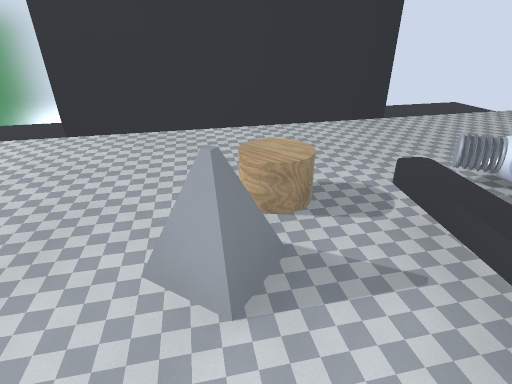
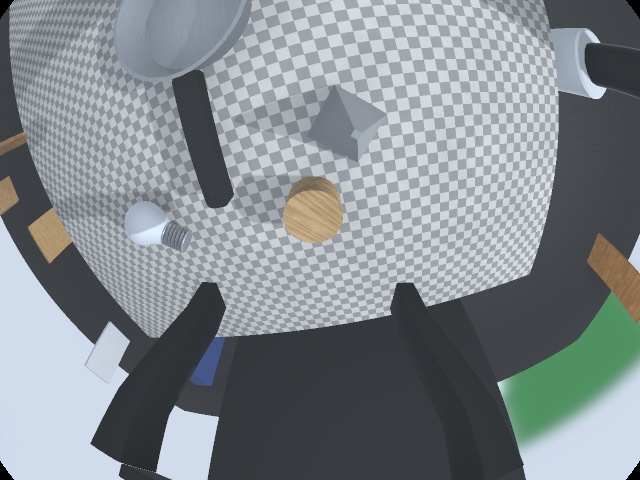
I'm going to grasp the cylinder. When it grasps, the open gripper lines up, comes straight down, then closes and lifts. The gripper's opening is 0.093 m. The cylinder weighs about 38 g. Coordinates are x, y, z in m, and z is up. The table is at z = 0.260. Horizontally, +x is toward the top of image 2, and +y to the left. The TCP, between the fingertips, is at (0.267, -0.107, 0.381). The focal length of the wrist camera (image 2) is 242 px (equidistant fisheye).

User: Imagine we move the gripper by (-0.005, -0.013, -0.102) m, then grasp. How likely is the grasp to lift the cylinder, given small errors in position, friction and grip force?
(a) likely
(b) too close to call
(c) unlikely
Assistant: a
